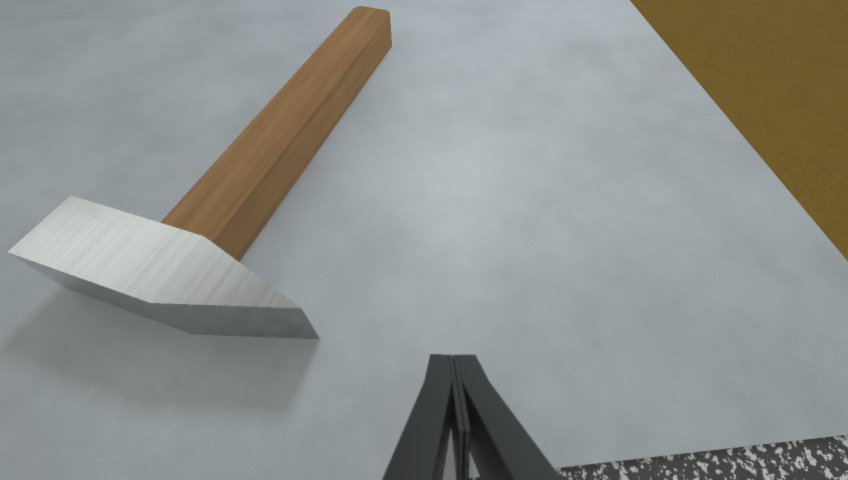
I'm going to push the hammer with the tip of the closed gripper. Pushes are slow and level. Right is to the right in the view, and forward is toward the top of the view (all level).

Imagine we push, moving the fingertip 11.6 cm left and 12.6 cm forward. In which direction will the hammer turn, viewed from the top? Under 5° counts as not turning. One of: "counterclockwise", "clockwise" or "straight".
counterclockwise
